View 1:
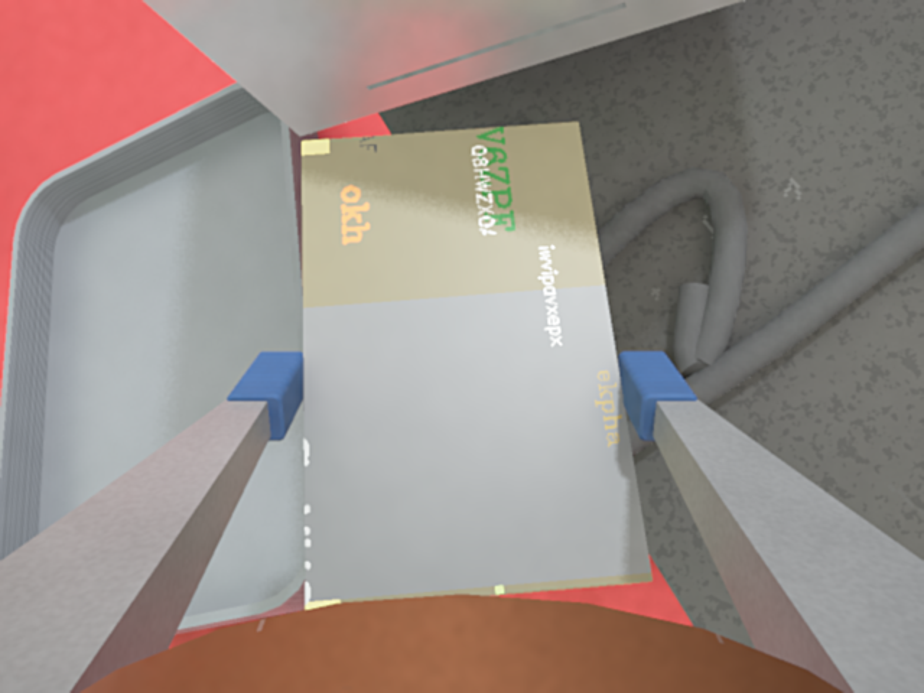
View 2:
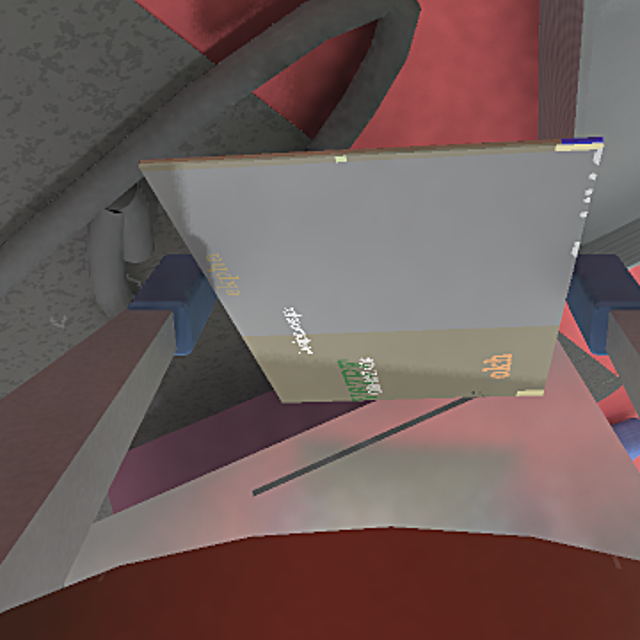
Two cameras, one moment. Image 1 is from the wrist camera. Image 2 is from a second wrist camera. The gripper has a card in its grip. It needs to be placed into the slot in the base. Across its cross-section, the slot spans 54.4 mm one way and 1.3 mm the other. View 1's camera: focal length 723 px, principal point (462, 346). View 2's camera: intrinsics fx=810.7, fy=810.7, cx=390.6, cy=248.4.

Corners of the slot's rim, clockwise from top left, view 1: (369, 85), (619, 4), (621, 9), (373, 88)
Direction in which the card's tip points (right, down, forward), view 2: [0.08, 0.49, 0.87]
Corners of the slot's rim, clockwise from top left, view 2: (255, 489), (473, 392), (475, 397), (257, 494)
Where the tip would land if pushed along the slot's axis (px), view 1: (439, 65)
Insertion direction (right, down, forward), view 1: [-0.02, -0.95, 0.30]
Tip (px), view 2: (411, 397)
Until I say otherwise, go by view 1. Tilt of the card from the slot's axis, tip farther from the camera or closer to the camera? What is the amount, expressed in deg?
Farther, 1.9 deg
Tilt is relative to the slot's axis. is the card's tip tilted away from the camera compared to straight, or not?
yes
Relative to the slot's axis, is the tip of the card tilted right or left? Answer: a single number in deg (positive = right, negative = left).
-3.7
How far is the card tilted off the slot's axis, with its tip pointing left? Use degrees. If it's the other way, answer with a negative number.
3.7
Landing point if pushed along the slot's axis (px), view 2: (410, 422)
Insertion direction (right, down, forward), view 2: [0.02, 0.52, 0.85]
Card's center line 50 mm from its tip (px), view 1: (461, 376)
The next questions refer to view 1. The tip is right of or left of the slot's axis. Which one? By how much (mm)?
Left, 9.4 mm
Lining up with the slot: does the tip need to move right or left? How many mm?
Right, 9.4 mm
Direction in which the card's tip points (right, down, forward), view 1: [-0.08, -0.94, 0.33]
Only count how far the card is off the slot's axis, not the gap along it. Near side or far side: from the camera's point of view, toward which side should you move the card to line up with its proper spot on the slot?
Near side
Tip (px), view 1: (440, 132)
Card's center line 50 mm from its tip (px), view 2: (391, 289)
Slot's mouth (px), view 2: (368, 442)
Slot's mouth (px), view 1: (487, 49)
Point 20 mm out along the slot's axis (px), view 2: (364, 410)
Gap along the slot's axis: 15.5 mm
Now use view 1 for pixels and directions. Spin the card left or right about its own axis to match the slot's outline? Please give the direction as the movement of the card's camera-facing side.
Left
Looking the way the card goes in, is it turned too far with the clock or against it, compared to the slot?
With it
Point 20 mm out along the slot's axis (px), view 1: (490, 138)
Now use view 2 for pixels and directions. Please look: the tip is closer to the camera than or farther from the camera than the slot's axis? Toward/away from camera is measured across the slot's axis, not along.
Farther
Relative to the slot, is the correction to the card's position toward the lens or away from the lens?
Toward the lens
